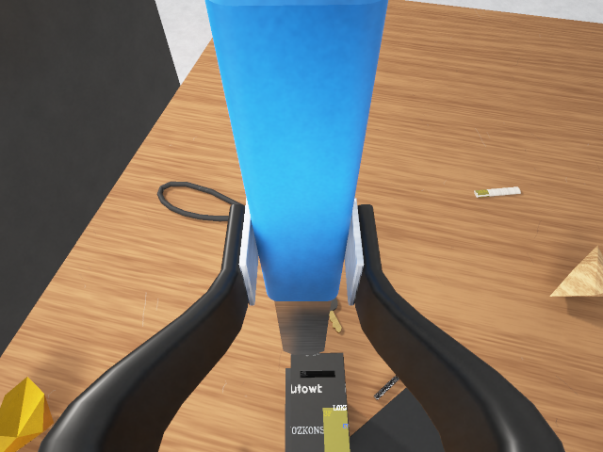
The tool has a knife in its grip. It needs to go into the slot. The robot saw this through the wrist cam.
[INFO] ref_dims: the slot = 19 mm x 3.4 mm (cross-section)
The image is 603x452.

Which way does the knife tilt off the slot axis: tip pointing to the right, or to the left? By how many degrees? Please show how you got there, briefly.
Tip at (303, 353)
50 mm back along its center line: (303, 313)
If it were straight, that would be at (304, 311)
The difference has a component of 1.6 px to the left
At about 2.91 px/mm, that's 1.6 / 2.91 = 0.5 mm
Its tail end leans asin(0.5 / 50) = 1° that way, so its tip points to the right
So: 1° right

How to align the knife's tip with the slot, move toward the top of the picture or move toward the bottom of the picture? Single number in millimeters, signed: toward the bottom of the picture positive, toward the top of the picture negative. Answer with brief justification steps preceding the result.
Tip at (303, 353), slot at (317, 373)
Gap along the axis ≈ 45.1 mm
Pushed straight in, it lands at (303, 377)
Its miss has a component of 3.4 px toward the bottom of the picture
Scale that way ≈ 1.9 px/mm
Offset = 3.4 / 1.9 = 1.8 mm
So: -1.8

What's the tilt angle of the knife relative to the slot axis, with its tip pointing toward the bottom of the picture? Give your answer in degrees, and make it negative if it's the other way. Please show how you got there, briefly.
Tip at (303, 353)
50 mm back along its center line: (303, 313)
If it were straight, that would be at (304, 311)
The difference has a component of 2.0 px toward the bottom of the picture
At about 2.77 px/mm, that's 2.0 / 2.77 = 0.7 mm
Its tail end leans asin(0.7 / 50) = 1° that way, so its tip points toward the top of the picture
So: -1

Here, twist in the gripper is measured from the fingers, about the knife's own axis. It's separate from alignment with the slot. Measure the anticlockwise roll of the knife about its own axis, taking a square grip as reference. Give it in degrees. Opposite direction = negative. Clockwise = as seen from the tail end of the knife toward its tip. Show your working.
Across its tip, its midline runs from (293, 353) to (314, 353)
Square in the fingers, that would run from (293, 353) to (314, 353)
So it's rolled about 0°
So: 0

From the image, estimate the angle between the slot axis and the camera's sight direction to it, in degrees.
13

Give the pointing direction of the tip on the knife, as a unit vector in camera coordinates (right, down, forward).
[0.01, 0.55, 0.84]
